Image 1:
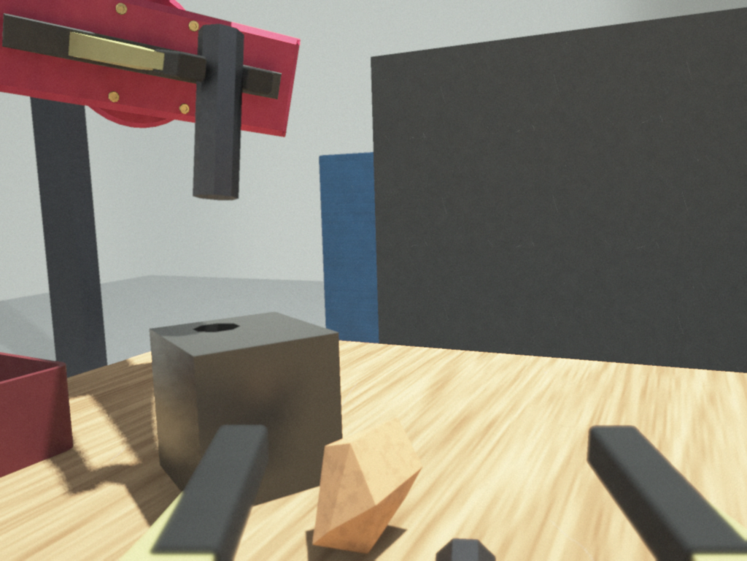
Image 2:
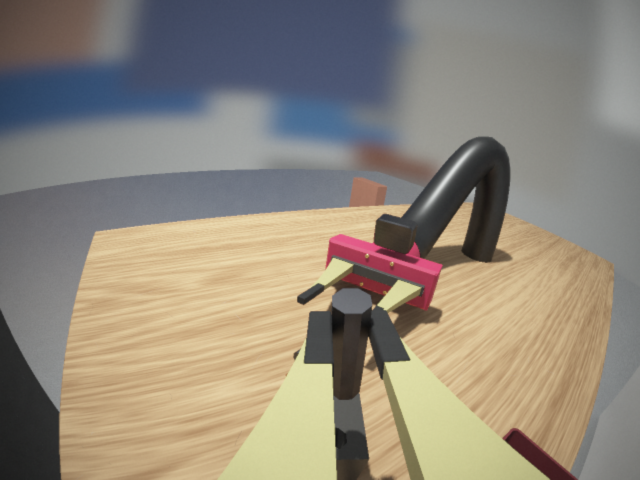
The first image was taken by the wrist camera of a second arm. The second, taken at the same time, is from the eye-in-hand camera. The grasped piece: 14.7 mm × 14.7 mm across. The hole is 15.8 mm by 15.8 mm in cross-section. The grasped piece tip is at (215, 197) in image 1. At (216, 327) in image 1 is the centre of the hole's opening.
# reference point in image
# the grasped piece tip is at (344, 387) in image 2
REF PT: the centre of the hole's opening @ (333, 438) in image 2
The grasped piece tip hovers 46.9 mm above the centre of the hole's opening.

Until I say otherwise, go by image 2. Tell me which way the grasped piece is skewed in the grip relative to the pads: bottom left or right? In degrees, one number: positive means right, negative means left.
0
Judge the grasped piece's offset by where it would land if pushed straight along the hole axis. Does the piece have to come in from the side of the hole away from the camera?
Yes
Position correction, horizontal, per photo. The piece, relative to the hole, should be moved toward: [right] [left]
Right
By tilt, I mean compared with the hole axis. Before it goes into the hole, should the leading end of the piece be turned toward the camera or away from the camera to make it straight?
toward
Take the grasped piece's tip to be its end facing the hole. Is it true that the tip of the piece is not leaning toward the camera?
Yes
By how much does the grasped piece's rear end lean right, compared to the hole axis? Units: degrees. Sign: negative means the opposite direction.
-6
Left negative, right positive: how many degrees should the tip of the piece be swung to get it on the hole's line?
-6°
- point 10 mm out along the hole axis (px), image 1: (214, 300)
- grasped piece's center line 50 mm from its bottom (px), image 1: (220, 55)
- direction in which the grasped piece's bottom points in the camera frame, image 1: [-0.03, 1.00, -0.01]
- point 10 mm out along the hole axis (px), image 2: (336, 430)
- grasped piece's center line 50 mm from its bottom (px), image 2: (350, 316)
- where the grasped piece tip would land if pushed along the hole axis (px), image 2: (331, 432)
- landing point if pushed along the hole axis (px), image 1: (224, 328)
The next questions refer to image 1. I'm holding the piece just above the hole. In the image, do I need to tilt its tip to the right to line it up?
Yes
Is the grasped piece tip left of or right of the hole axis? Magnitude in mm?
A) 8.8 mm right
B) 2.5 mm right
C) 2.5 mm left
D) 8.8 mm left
B
